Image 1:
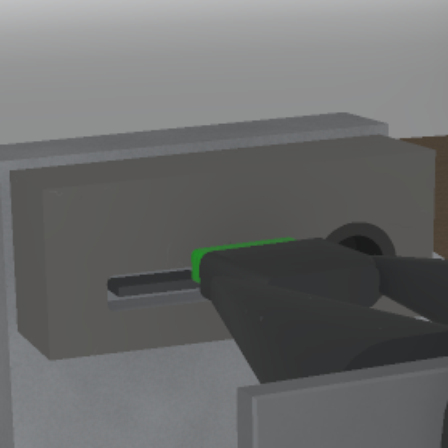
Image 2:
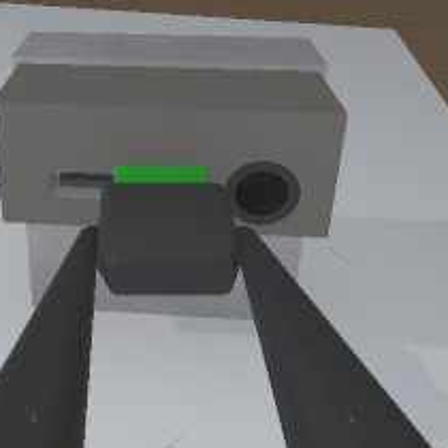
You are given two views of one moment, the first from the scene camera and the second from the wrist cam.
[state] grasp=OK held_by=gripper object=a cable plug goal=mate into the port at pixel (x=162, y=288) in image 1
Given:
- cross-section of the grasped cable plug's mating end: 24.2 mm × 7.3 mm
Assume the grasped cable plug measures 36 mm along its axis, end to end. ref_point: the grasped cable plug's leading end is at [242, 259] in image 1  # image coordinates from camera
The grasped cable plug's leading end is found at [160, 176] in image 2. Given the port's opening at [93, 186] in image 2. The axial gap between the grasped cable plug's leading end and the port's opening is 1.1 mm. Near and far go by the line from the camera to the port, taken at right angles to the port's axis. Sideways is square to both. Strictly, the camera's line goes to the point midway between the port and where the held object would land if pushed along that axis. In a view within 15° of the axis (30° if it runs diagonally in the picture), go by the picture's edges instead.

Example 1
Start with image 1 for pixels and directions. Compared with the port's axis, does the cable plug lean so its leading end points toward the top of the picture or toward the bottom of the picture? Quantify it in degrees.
down, 2 degrees
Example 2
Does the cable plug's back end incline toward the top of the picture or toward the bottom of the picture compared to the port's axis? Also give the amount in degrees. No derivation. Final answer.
up, 2 degrees
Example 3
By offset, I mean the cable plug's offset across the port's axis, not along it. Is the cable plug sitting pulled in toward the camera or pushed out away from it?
Pushed out away from the camera, 12.3 mm.
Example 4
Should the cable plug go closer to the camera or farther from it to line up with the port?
Closer
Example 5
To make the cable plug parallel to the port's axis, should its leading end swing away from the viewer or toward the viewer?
away
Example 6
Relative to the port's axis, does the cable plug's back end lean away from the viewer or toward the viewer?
away
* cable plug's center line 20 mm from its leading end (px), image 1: [285, 276]
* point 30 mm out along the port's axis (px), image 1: [211, 318]
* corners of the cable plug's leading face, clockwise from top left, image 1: [190, 249], [293, 236], [293, 268], [191, 282]
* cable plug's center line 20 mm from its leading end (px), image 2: [165, 225]
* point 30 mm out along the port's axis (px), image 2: [74, 265]
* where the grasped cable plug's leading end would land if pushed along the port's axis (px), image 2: [160, 174]
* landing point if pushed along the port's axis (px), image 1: [240, 258]
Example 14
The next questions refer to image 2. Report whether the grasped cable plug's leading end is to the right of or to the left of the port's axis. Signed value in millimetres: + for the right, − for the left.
17.2
